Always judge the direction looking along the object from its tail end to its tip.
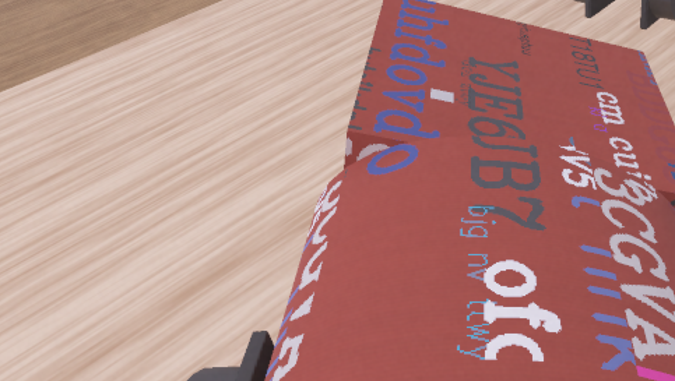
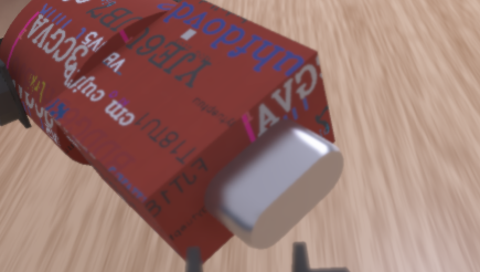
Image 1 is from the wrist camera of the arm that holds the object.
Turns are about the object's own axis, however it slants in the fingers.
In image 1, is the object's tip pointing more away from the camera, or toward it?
Away

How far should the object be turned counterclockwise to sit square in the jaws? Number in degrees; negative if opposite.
16
